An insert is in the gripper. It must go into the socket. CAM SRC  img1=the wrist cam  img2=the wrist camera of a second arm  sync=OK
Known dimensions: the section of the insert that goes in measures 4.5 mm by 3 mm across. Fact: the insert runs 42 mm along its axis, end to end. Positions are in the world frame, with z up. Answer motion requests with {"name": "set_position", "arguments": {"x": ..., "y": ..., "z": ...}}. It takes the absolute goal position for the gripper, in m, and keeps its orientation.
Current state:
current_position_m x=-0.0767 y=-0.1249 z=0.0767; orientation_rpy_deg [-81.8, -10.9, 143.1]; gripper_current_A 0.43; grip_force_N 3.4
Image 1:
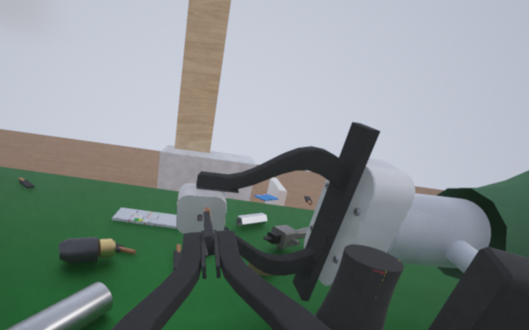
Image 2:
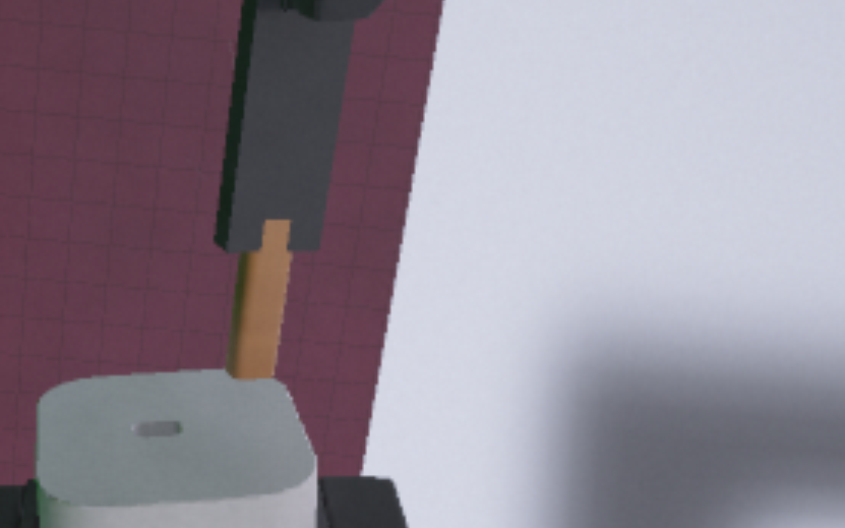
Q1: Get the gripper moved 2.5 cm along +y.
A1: {"name": "set_position", "arguments": {"x": -0.0767, "y": -0.0999, "z": 0.0767}}
